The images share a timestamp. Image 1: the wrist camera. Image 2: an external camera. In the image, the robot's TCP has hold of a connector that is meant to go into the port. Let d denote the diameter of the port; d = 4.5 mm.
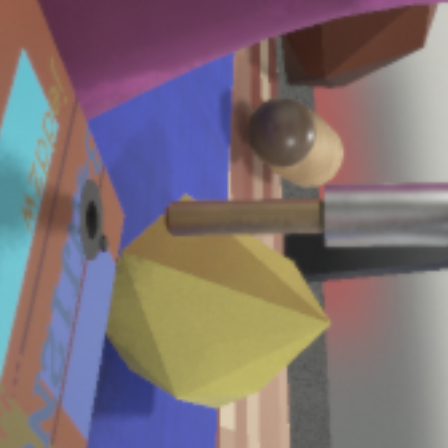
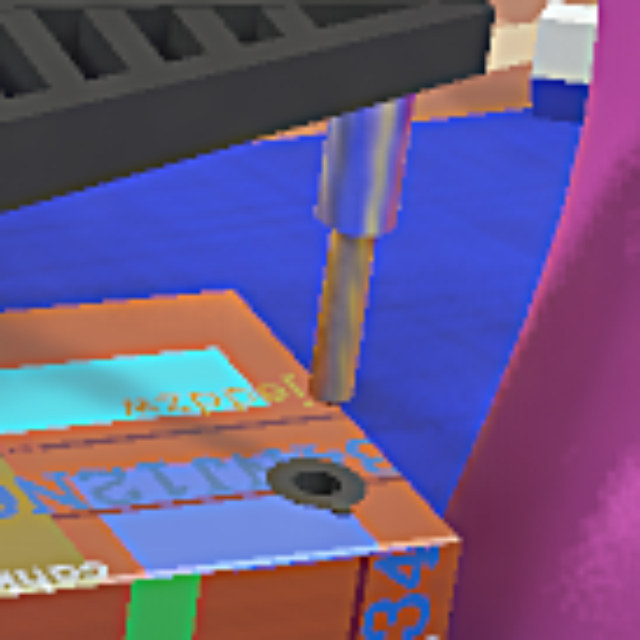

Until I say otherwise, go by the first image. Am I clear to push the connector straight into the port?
Yes. It's lined up and straight, so push it straight in.
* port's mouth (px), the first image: (91, 219)
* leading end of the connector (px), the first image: (167, 218)
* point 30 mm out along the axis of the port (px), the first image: (354, 215)
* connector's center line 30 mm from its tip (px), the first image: (431, 213)
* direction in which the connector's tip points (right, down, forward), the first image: [-1.00, 0.02, 0.02]
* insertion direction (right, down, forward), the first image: [-1.00, 0.02, 0.02]
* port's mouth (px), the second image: (316, 483)
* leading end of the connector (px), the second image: (329, 398)
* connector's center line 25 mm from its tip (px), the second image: (366, 146)
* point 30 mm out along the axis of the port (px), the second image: (360, 184)
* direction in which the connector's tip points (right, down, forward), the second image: [-0.16, 0.85, 0.51]
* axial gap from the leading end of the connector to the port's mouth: 0.9 cm
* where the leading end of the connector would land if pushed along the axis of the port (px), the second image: (316, 483)
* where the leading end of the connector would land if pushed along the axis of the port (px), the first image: (91, 219)
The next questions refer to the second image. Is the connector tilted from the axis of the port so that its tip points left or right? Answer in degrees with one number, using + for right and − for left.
0
